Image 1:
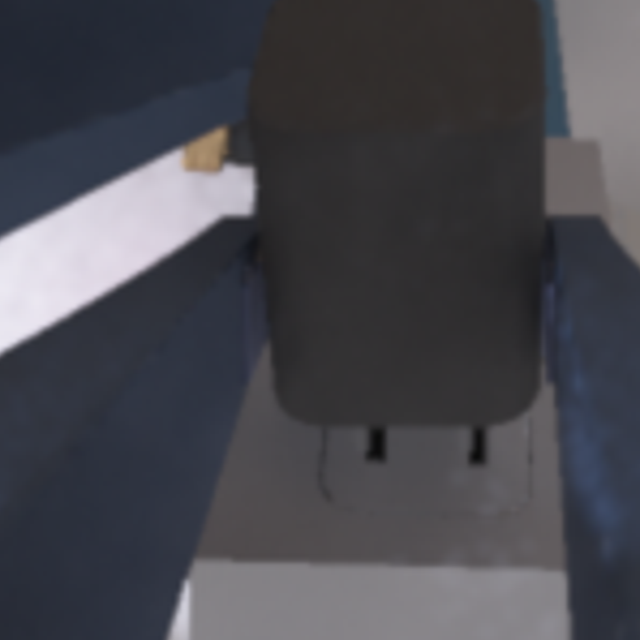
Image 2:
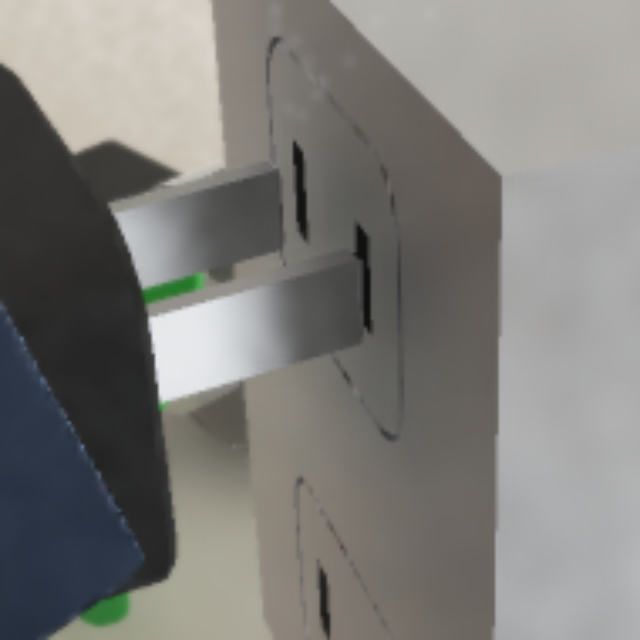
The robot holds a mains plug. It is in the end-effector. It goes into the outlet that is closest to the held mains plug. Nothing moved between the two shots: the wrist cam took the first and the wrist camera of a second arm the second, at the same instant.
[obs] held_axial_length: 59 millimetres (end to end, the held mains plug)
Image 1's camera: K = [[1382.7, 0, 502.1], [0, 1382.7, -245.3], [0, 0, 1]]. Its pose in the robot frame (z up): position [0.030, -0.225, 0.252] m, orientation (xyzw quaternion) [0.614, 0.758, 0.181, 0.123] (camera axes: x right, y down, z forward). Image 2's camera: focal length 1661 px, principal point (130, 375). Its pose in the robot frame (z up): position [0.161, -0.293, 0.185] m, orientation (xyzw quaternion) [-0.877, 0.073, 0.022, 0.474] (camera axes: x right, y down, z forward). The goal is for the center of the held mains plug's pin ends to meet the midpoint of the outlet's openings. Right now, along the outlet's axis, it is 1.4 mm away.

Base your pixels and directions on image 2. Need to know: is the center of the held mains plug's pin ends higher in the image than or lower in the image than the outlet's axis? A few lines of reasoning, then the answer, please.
Tip at (318, 247), outlet at (330, 233)
Gap along the axis ≈ 1.4 mm
Pushed straight in, it lands at (338, 243)
Its miss has a component of 11.4 px down in the image
Scale that way ≈ 15.21 px/mm
Offset = 11.4 / 15.21 = 0.7 mm
So: lower
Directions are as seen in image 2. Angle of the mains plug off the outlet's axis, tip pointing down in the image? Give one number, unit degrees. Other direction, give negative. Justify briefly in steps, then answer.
Tip at (318, 247)
10 mm back along its center line: (174, 287)
If it were straight, that would be at (170, 279)
The difference has a component of 9.0 px down in the image
At about 15.57 px/mm, that's 9.0 / 15.57 = 0.6 mm
Its tail end leans asin(0.6 / 10) = 3° that way, so its tip points up in the image
So: -3
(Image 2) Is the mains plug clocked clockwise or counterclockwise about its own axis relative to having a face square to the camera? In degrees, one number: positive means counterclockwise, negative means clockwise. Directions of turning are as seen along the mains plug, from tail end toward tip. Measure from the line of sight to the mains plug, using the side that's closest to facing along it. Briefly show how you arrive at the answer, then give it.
Across its tip, its midline runs from (316, 205) to (320, 288)
Square to the camera, that would run from (305, 201) to (330, 294)
So it's rolled about 34° clockwise
So: -34
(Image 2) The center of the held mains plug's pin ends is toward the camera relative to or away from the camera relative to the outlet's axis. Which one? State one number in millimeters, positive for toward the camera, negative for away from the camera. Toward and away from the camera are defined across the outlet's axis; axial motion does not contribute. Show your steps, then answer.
Image 2: tip at (318, 247), outlet at (330, 233)
Image 1: tip at (415, 430), outlet at (427, 438)
Let g be the gap along the axis, d the offset away from image 2's camera, and s the offset downward in image 2
s ≈ 0.7 mm
In image 2 it looks 1.0 mm out along the axis: 0.96 g + 0.27 d = 1.0
In image 1 it looks -1.6 mm across the axis (right is positive): 0.82 d - 0.57 s = -1.6
Solving: g = 1.5 mm, d = -1.5 mm
So: 1.5
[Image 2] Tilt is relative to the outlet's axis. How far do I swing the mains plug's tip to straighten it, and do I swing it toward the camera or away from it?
4°, toward the camera
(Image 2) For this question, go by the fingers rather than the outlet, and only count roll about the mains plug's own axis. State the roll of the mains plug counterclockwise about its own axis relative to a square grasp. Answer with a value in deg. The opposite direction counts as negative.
0
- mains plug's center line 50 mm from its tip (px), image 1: (403, 109)
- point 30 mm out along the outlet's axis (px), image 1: (445, 259)
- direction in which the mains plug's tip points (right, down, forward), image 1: [0.00, 0.91, 0.41]
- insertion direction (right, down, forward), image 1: [-0.09, 0.90, 0.42]
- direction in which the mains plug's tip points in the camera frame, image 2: [0.94, -0.27, 0.20]
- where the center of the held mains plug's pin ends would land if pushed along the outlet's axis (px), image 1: (414, 438)
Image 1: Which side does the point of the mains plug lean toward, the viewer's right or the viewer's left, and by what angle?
The viewer's right, 5°
